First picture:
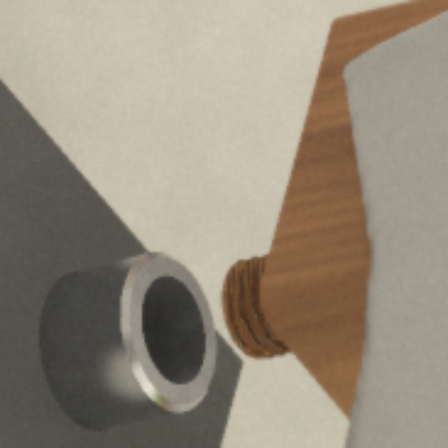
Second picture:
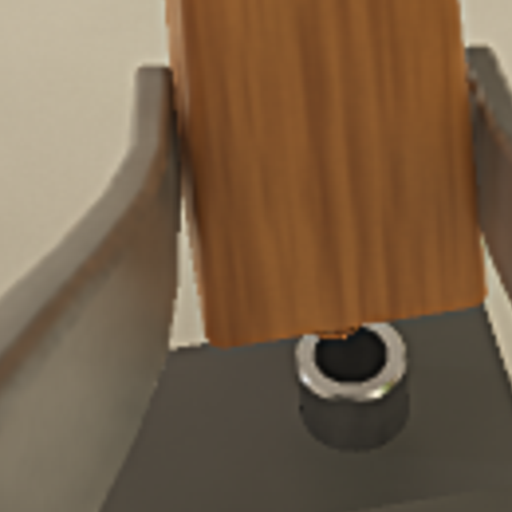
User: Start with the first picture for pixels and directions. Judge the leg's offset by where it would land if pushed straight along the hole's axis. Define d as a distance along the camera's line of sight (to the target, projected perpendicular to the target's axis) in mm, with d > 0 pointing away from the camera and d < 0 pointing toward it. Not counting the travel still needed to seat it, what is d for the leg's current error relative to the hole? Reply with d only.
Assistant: -2
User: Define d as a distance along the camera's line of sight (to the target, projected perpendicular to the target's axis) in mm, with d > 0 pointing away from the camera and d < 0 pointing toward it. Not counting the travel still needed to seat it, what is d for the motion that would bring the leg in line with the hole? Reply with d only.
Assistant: 2
